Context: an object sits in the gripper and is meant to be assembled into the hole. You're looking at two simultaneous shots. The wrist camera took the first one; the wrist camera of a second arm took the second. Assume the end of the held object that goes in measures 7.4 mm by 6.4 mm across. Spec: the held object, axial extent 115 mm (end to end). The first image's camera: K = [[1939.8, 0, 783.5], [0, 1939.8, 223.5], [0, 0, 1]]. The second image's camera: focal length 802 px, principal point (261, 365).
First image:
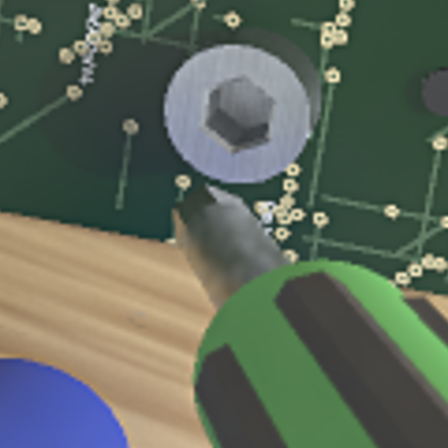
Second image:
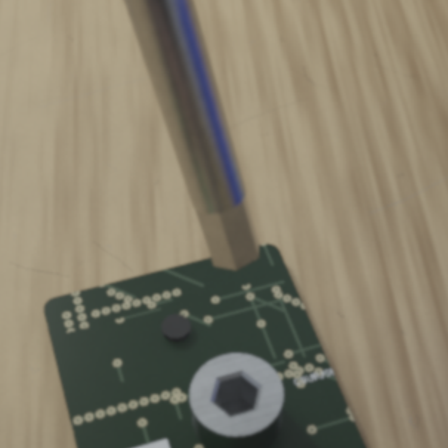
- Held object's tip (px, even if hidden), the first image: (208, 219)
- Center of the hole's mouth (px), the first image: (237, 115)
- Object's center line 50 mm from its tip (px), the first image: (300, 353)
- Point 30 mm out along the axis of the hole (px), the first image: (185, 188)
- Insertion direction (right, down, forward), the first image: [-0.09, -0.30, 0.95]
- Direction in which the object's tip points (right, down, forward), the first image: [-0.40, -0.20, 0.89]
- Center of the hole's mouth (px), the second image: (236, 393)
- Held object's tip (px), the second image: (237, 256)
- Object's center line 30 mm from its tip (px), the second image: (174, 51)
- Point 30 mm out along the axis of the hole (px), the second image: (234, 292)
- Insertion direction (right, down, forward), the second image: [-0.02, 0.51, 0.86]
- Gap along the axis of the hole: 33.8 mm
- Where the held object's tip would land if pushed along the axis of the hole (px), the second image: (239, 376)
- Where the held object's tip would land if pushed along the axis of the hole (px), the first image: (263, 132)
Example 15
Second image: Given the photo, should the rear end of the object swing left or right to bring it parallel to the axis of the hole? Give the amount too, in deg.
Right, 13°
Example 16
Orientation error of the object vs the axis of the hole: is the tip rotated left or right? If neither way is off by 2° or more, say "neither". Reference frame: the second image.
Right
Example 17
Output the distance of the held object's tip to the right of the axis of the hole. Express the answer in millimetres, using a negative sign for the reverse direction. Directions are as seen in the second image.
0.5
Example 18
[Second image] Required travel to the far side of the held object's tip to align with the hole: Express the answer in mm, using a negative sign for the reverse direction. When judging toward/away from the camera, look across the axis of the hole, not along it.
-3.5
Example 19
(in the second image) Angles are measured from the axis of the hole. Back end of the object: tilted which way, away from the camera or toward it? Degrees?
Away from the camera, 14°
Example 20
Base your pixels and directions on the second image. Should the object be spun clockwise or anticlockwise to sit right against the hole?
clockwise
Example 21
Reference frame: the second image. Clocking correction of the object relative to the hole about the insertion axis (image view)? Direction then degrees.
CW 14 deg
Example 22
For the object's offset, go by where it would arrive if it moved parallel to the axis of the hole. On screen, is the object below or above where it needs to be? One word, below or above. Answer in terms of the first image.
below
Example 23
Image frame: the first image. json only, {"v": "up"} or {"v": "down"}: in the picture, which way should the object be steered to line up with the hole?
{"v": "up"}
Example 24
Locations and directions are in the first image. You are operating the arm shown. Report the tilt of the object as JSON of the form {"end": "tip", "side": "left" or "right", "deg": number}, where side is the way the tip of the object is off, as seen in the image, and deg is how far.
{"end": "tip", "side": "left", "deg": 19}
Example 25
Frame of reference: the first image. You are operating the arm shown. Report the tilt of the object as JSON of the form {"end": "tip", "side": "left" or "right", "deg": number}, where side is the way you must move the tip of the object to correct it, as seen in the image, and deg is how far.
{"end": "tip", "side": "right", "deg": 19}
